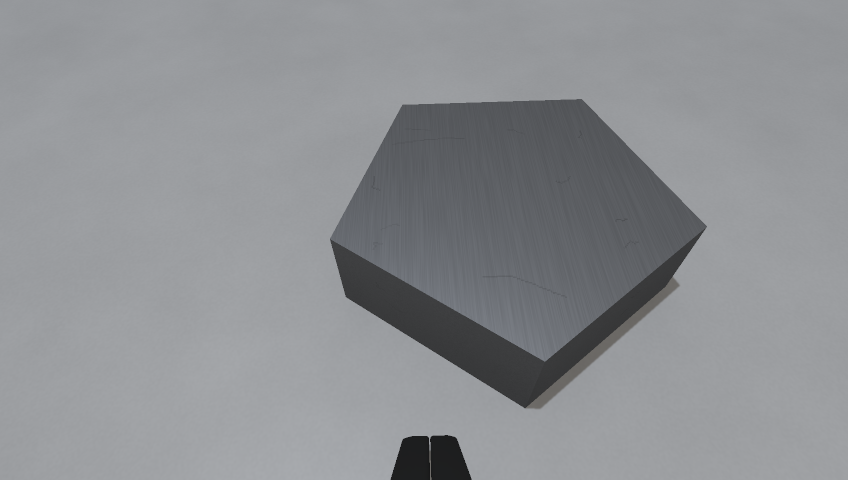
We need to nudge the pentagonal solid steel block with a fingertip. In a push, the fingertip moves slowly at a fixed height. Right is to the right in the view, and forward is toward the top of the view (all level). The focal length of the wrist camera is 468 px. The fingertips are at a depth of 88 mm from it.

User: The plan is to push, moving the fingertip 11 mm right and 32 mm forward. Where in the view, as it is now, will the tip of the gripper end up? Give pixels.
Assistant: (475, 301)

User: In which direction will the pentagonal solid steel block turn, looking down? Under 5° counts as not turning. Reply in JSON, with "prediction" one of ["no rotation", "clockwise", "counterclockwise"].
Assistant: {"prediction": "no rotation"}

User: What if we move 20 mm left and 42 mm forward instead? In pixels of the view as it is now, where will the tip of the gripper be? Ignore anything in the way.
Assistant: (345, 269)

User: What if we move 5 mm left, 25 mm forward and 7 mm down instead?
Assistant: (408, 344)
